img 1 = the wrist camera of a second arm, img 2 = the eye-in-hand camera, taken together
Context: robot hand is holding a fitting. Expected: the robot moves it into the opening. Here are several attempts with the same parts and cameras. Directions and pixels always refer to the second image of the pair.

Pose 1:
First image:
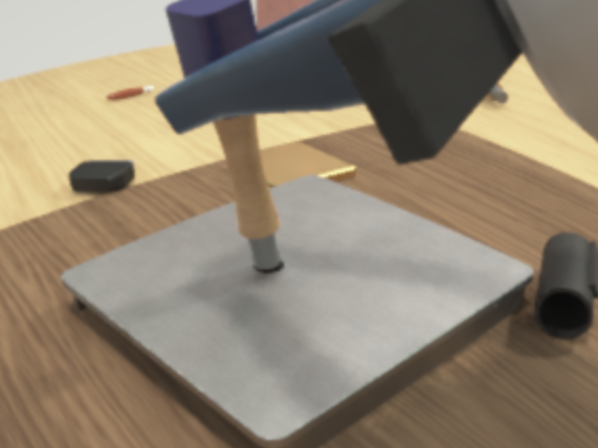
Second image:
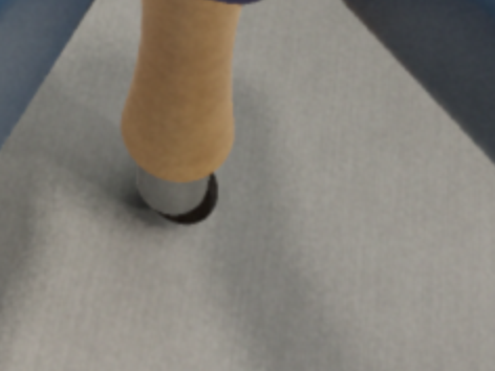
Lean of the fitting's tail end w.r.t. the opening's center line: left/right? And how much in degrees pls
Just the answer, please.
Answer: left, 13.7°

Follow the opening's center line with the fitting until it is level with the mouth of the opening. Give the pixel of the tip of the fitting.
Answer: [164, 189]

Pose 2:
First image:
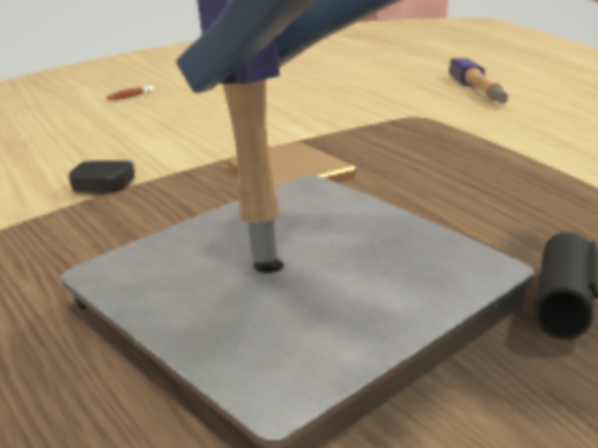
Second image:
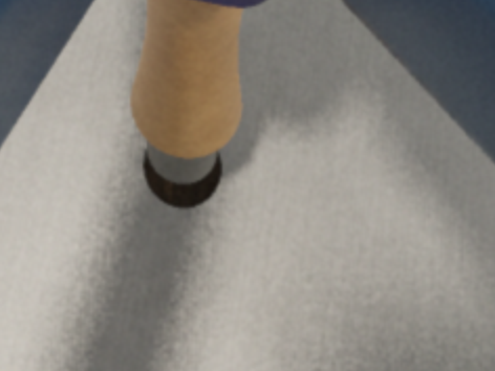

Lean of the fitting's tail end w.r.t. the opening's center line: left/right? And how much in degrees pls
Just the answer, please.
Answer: right, 2.4°

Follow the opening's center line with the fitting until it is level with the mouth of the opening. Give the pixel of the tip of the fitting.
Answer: [181, 154]

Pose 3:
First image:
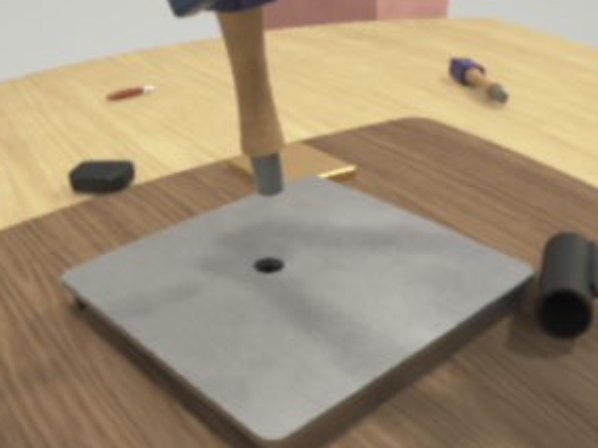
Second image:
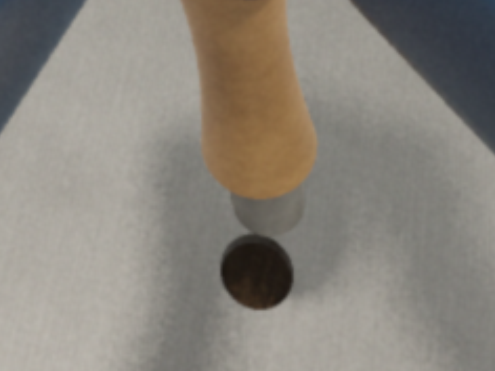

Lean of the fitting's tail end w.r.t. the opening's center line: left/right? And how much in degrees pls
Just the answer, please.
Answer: left, 7.8°

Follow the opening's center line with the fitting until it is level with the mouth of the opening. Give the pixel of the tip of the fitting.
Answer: [258, 284]

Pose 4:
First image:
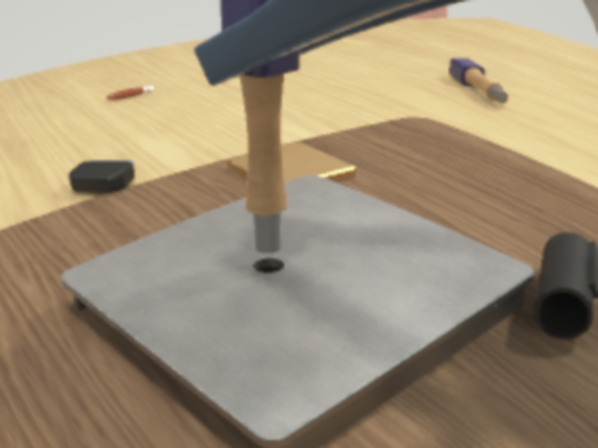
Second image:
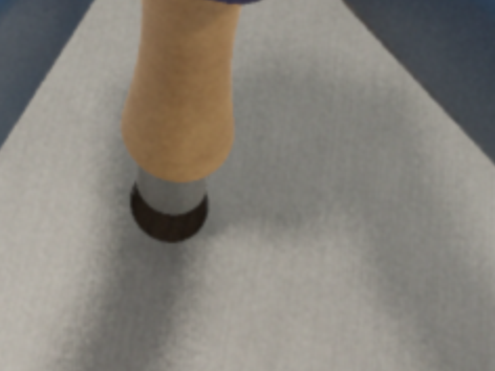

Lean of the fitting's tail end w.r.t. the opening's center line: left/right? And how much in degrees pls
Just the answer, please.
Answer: 0.0°

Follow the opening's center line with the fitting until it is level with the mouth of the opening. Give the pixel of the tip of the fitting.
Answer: [169, 202]

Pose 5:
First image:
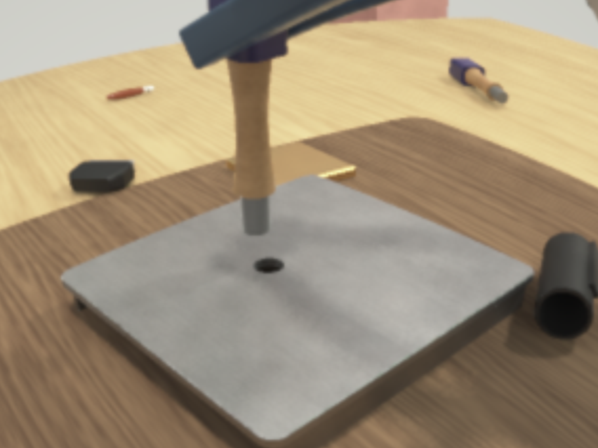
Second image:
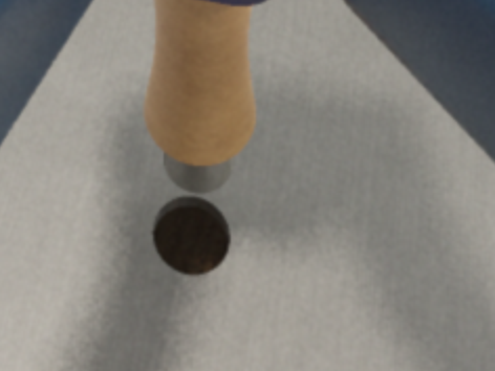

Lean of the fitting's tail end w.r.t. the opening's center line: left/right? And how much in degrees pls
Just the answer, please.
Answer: left, 2.5°

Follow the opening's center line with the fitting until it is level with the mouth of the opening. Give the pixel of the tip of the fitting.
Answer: [192, 198]
